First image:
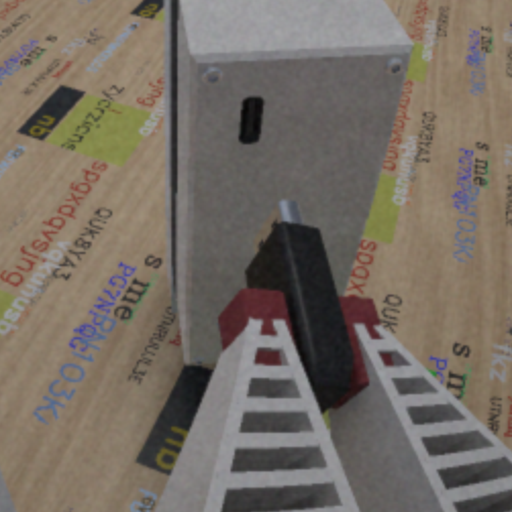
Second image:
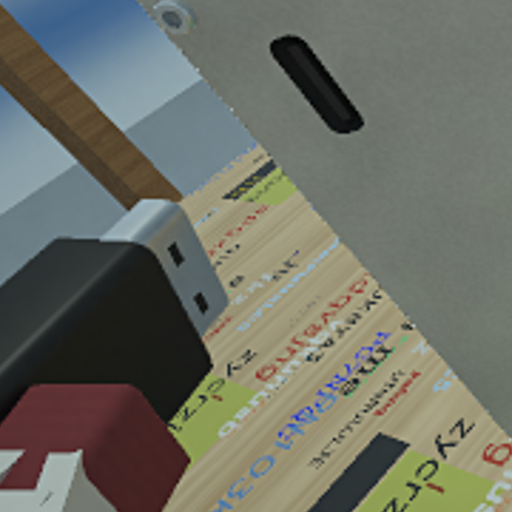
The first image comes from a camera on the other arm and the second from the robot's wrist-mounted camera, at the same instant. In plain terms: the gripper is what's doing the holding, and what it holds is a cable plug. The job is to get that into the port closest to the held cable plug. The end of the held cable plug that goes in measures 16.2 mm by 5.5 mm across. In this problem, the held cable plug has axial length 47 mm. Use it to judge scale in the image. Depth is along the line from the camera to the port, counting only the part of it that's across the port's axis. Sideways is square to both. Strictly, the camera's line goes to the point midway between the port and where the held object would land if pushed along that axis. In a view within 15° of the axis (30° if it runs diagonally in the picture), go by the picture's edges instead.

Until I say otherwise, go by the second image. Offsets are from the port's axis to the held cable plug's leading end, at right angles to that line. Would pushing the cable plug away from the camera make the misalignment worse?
Yes
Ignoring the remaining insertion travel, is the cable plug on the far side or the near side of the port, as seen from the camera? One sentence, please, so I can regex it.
It is on the far side.
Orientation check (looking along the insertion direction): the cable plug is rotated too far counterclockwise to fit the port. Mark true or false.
False
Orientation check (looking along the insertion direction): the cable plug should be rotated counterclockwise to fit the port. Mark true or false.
True
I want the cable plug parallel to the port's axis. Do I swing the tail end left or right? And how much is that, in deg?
2.6° right
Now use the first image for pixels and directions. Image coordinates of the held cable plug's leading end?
(275, 223)
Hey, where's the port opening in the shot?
(251, 120)
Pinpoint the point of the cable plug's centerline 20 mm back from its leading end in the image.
(290, 291)
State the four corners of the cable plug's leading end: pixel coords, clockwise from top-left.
(280, 197), (301, 202), (271, 247), (250, 243)
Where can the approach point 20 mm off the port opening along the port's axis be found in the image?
(265, 172)
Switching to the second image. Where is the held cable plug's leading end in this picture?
(186, 255)
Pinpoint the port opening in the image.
(317, 86)
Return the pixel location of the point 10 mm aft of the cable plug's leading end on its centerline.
(129, 315)
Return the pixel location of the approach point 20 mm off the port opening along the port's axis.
(250, 165)
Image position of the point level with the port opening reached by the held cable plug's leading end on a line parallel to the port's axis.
(320, 95)
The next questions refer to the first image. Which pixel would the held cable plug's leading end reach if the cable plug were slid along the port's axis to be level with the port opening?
(248, 125)
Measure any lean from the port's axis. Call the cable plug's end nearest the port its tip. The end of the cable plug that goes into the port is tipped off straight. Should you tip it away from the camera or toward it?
toward
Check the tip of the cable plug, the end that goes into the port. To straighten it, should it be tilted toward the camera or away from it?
Toward the camera
